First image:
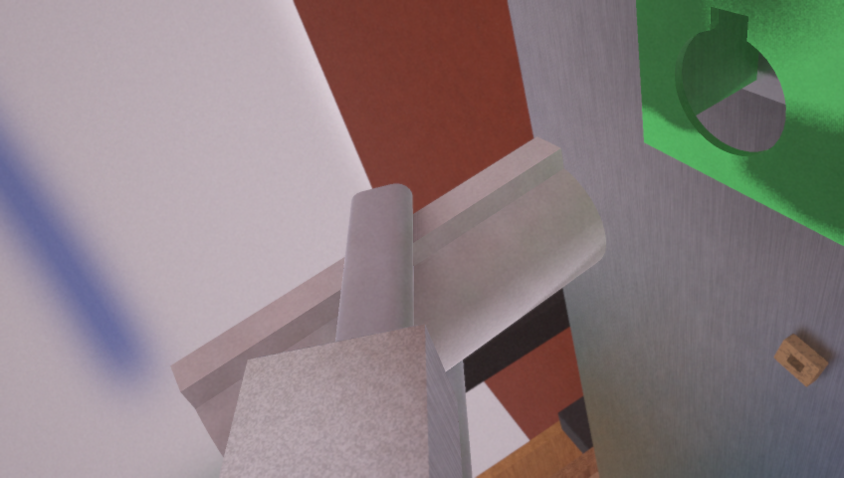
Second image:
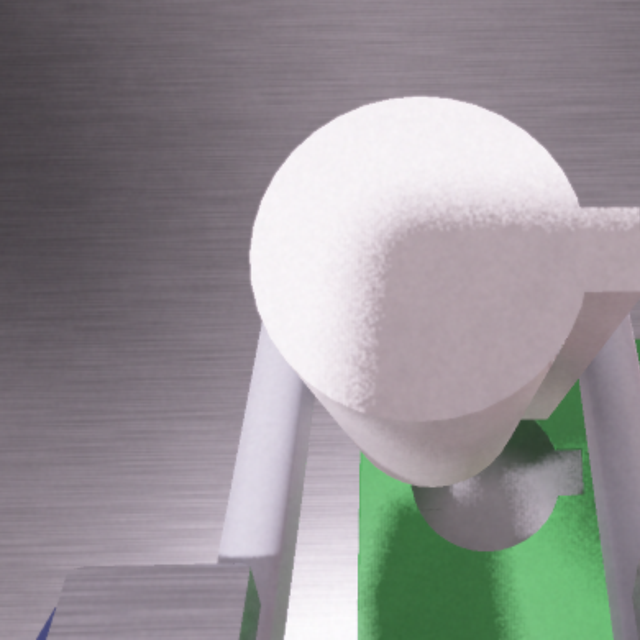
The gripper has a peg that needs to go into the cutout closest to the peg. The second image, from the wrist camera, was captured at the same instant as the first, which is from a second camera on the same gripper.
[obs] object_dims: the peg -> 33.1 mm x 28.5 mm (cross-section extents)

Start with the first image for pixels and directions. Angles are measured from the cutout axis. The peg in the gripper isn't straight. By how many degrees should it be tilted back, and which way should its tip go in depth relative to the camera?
5°, tip toward the camera
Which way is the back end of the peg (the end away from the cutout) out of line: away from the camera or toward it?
Toward it
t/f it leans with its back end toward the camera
true
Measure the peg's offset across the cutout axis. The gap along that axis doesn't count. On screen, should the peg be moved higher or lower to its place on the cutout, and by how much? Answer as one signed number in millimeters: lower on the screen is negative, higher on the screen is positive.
+3 mm
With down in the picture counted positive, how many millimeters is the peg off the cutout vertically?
3 mm
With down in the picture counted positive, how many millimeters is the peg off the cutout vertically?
3 mm
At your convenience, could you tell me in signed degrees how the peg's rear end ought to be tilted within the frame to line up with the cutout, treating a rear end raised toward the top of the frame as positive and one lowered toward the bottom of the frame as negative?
+3°
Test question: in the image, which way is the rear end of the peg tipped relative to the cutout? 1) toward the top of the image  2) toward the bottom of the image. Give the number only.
2
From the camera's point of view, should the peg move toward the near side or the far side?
Toward the near side.
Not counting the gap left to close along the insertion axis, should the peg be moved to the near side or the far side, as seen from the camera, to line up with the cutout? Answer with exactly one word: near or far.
near
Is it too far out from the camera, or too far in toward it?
Too far out from the camera, 10 mm.
